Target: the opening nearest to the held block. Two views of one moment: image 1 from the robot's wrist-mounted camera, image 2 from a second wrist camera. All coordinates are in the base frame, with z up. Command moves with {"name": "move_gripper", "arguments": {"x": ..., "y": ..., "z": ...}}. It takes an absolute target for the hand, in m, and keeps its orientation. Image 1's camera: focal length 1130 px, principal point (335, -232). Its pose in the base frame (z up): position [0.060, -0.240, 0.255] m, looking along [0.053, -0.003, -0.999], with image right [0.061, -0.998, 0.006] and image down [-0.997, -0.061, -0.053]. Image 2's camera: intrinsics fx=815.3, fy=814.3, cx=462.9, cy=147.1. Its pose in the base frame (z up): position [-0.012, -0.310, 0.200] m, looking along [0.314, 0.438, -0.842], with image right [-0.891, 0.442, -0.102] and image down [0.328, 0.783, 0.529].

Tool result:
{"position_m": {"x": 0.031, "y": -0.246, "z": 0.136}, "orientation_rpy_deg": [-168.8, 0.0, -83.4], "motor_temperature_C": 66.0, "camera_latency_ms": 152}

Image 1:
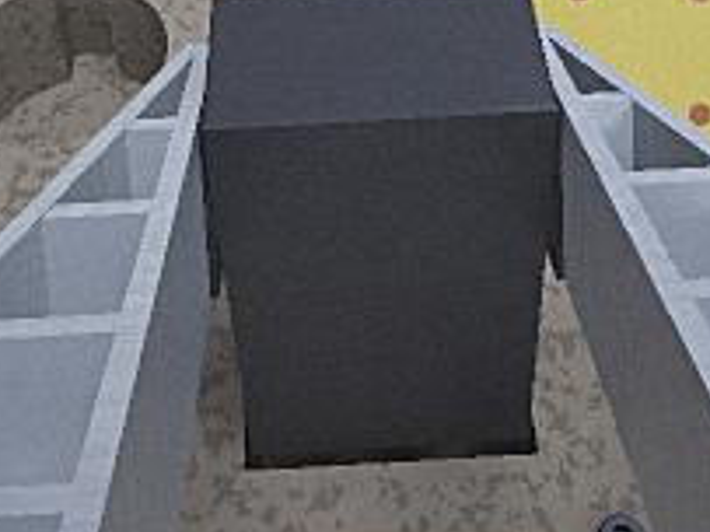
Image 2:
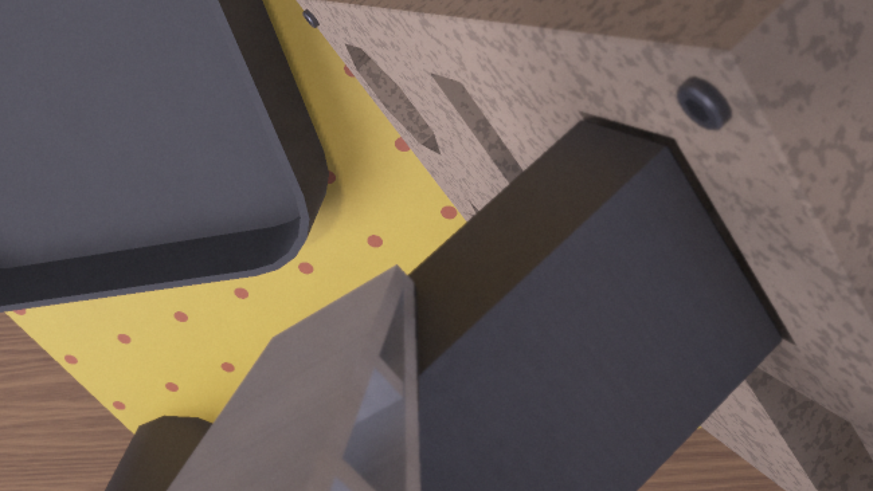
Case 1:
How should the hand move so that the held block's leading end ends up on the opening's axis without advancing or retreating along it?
{"name": "move_gripper", "arguments": {"x": 0.031, "y": -0.246, "z": 0.136}}
